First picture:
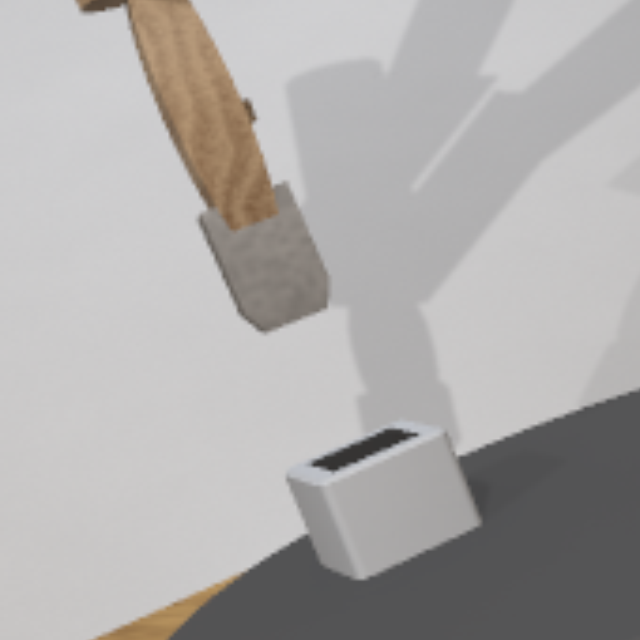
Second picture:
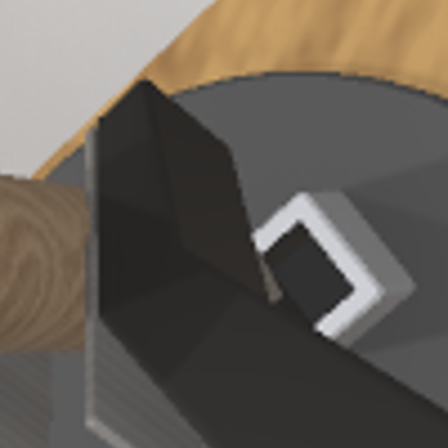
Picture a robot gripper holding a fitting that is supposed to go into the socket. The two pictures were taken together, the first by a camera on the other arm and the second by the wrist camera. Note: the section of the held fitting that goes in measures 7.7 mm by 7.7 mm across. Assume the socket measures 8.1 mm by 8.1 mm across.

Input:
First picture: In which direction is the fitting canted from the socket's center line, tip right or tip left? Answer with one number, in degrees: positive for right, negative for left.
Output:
2
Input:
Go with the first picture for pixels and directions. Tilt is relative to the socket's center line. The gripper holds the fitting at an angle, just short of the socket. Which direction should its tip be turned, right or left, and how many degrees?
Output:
Left, 2 degrees
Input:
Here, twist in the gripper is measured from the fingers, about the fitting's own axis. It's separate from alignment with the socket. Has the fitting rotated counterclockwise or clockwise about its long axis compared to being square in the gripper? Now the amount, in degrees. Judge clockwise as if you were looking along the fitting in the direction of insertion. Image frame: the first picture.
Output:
clockwise, 9°
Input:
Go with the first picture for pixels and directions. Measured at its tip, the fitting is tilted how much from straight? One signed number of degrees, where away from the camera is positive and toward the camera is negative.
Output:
-7°
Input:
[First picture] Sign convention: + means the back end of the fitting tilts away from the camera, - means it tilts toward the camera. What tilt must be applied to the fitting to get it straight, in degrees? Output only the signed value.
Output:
-7
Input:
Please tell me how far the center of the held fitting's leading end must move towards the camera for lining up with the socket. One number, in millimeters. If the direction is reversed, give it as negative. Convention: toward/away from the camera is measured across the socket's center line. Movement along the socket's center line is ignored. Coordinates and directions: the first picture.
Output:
-0.3
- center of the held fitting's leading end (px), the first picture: (295, 321)
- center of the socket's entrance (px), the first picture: (363, 449)
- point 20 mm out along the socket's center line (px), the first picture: (279, 240)
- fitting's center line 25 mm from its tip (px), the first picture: (176, 53)
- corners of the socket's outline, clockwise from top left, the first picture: (308, 463), (389, 428), (418, 434), (335, 471)
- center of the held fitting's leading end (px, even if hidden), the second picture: (232, 279)
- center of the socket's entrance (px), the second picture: (295, 282)
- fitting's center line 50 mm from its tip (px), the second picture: (9, 264)
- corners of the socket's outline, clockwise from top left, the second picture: (238, 276), (300, 221), (354, 289), (290, 344)
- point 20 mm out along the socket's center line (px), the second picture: (209, 297)
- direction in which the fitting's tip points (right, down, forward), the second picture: [0.37, 0.08, 0.92]
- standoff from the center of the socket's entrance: 12.9 mm
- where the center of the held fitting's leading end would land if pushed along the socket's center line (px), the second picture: (286, 271)
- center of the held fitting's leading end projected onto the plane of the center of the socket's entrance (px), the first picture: (349, 455)
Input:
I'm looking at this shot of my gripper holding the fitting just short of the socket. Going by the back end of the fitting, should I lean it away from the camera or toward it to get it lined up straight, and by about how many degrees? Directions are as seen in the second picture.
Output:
Away from the camera, 6°
